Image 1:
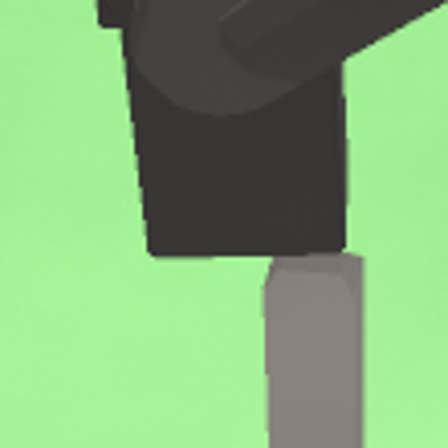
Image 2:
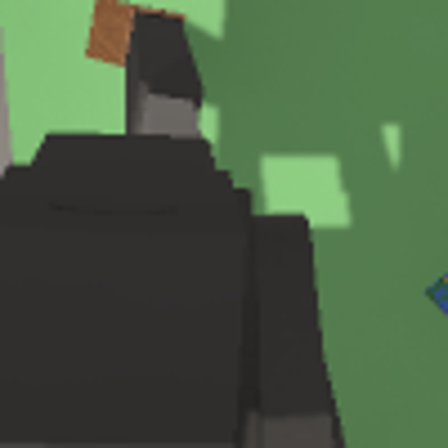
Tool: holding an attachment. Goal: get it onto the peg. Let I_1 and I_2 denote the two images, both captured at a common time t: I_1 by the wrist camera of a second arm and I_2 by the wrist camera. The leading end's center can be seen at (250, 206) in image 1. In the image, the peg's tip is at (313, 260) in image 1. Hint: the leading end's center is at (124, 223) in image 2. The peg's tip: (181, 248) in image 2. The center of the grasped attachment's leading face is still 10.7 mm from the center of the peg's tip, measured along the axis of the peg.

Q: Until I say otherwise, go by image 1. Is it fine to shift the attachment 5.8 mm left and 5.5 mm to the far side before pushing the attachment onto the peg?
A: No. That move goes the wrong way. Tilt the attachment's rear end 2.1 degrees right, pivoting on its leading end. Roll it 8.2 degrees clockwise, as seen from its rear end. Shift the attachment 5.8 mm right and 5.5 mm to the far side. Then guide it straight on.
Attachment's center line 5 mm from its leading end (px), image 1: (247, 162)
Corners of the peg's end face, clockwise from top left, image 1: (286, 246), (347, 252), (341, 275), (279, 269)
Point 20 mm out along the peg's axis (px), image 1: (310, 86)
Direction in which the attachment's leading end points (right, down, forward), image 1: [0.01, 0.78, 0.63]
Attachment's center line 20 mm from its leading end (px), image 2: (116, 277)
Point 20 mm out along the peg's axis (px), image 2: (190, 308)
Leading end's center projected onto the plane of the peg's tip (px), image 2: (124, 196)
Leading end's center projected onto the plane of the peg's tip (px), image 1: (254, 297)
